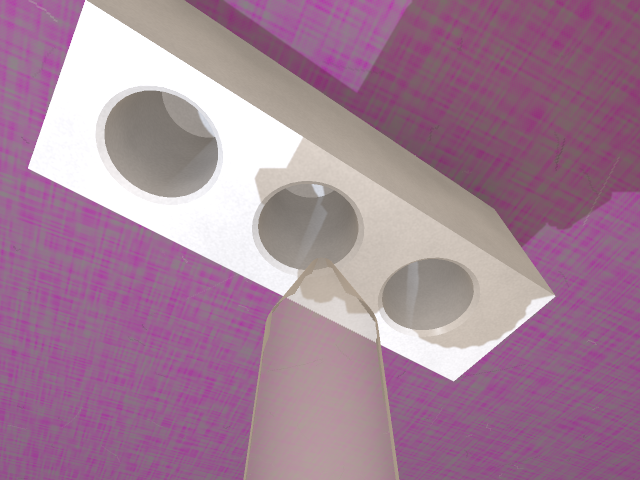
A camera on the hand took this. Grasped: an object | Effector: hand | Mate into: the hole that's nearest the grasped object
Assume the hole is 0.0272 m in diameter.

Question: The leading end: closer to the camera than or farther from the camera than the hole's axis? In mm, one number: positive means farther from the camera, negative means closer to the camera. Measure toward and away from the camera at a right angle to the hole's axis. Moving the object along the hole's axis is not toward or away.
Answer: 3.5
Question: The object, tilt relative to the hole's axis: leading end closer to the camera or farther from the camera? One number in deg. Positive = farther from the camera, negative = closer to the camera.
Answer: -3
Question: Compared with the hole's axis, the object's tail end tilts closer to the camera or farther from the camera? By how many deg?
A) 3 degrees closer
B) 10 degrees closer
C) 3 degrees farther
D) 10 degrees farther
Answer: C
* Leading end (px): (321, 267)
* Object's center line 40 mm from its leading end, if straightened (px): (323, 400)
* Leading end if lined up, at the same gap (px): (307, 255)
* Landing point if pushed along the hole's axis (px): (321, 243)
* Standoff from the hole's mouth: 11.0 mm
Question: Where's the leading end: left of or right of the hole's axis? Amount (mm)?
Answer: Right, 3.7 mm
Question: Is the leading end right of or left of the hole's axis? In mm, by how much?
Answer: Right, 3.7 mm
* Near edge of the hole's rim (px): (308, 186)
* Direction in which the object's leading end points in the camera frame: [0.00, -0.57, 0.82]
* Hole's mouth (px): (308, 232)
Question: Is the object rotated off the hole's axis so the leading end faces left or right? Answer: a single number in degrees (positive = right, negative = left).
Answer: 0
